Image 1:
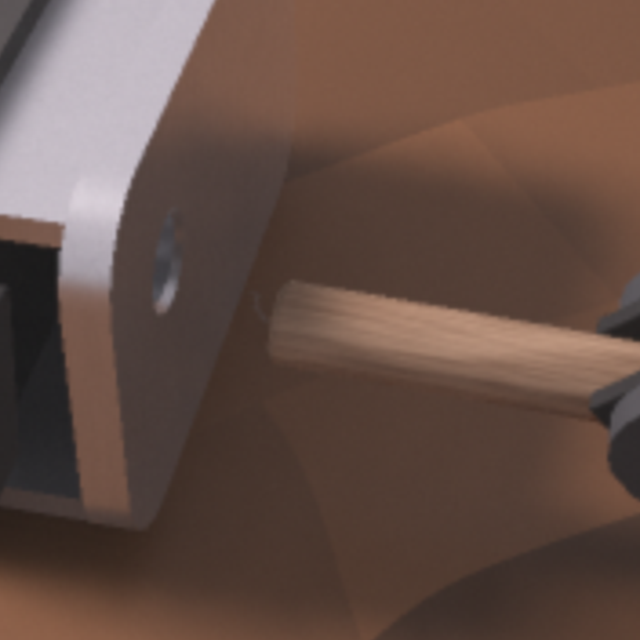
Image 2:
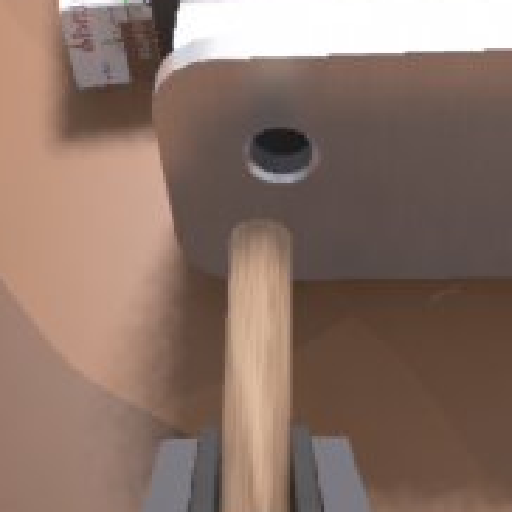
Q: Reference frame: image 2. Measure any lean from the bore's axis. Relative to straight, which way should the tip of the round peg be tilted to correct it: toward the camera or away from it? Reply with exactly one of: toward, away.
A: away
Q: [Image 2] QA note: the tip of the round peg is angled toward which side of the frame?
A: Left
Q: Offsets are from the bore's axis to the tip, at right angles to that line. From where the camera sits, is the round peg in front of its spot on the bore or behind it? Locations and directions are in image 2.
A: behind
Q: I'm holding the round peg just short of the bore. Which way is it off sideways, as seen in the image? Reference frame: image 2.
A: Left.
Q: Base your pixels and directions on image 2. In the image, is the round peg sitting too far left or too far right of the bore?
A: Left
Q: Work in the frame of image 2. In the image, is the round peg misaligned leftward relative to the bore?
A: Yes
